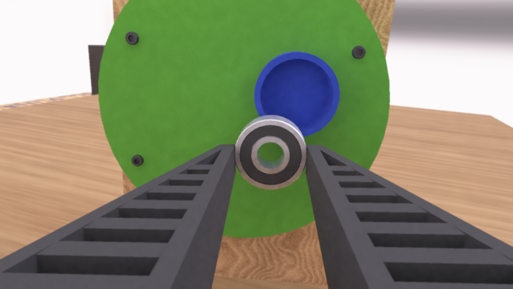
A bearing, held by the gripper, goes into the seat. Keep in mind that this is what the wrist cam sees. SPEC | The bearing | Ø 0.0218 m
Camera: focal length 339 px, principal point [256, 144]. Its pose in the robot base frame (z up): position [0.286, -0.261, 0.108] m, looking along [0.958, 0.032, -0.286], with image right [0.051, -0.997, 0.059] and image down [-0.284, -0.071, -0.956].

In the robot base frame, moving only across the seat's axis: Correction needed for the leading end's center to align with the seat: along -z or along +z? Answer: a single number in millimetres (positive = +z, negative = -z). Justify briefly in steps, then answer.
Move right ≈ 7.7 mm, along [0.00, -1.00, 0.06]
Move down in the image ≈ -16.6 mm, along [0.00, -0.06, -1.00]
z: 7.7 × 0.06 + -16.6 × -1.0 = 17.1 mm
Answer: 17.1

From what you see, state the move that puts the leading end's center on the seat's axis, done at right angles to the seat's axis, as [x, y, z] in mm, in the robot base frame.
[0.0, -6.7, 17.0]

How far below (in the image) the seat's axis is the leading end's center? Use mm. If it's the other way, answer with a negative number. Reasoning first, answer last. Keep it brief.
Leading end at [271, 148], seat at [296, 96]
Gap along the axis ≈ 1.3 mm
Pushed straight in, it lands at [271, 147]
Its miss has a component of 51.5 px down in the image
Scale that way ≈ 3.1 px/mm
Offset = 51.5 / 3.1 = 16.6 mm
Answer: 16.6

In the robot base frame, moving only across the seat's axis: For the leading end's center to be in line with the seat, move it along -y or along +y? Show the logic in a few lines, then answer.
Move right ≈ 7.7 mm, along [0.00, -1.00, 0.06]
Move down in the image ≈ -16.6 mm, along [0.00, -0.06, -1.00]
y: 7.7 × -1.0 + -16.6 × -0.06 = -6.7 mm
Answer: -y

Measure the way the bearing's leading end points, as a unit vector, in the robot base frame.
[1.00, -0.02, -0.04]
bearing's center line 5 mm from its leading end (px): [270, 152]
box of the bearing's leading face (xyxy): [237, 115, 305, 180]
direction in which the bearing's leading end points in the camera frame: [0.06, -0.24, 0.97]
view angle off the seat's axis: 9°
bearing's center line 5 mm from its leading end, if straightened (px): [270, 153]
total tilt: 3°
